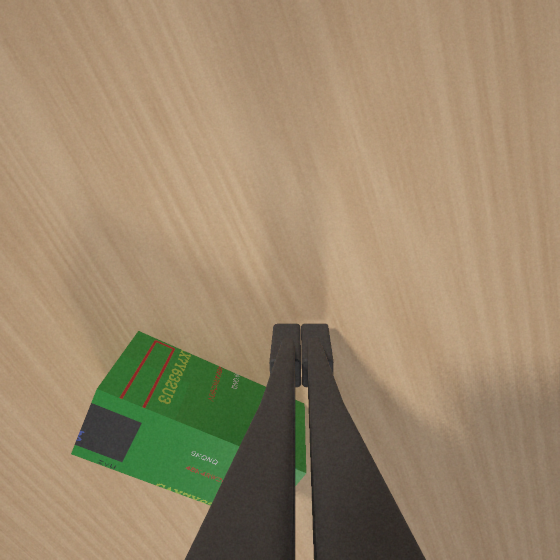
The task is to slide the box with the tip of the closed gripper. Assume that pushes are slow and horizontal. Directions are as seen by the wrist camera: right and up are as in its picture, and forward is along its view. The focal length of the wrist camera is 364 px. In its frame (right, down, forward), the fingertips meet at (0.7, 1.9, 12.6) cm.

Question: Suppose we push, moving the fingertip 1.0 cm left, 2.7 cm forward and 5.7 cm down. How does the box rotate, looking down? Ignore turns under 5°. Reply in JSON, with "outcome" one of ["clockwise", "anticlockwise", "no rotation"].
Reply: {"outcome": "clockwise"}
